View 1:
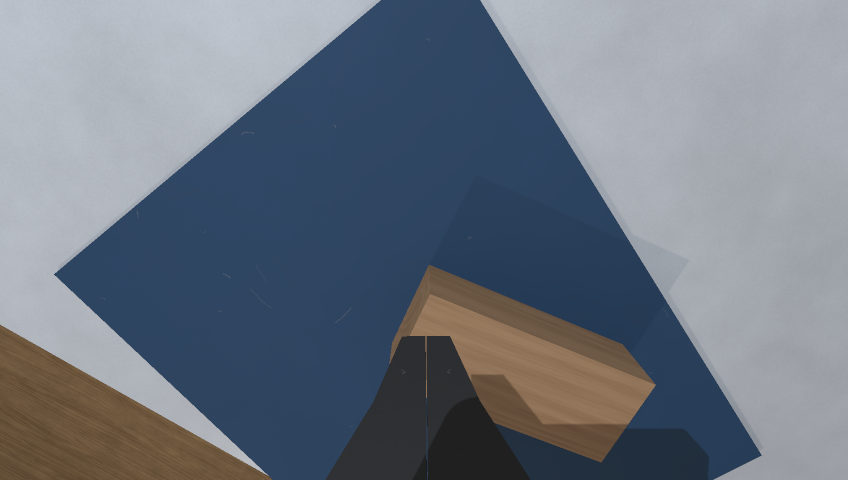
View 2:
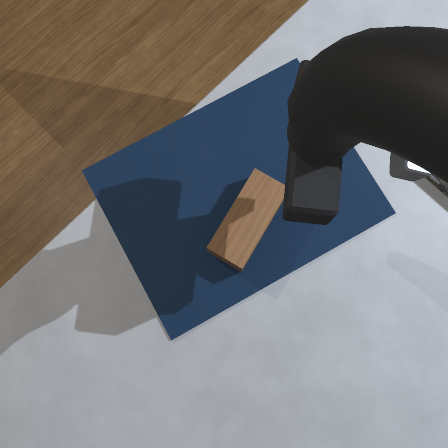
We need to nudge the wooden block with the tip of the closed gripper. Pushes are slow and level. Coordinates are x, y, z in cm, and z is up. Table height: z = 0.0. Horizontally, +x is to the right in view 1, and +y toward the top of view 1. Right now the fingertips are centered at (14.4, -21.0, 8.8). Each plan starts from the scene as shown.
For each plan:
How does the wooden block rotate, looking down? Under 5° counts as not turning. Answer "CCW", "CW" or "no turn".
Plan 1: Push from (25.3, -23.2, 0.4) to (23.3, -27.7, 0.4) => CW
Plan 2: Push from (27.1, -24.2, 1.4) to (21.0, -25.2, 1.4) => CW
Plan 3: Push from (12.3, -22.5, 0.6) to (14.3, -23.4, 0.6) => no turn
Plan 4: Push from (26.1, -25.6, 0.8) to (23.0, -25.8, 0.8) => no turn
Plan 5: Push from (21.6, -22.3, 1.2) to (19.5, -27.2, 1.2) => CW
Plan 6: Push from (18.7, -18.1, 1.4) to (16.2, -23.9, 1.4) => CCW
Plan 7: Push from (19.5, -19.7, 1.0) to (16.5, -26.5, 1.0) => CCW
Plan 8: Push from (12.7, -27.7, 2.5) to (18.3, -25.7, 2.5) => CW
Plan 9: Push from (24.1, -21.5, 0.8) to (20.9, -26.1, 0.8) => CW
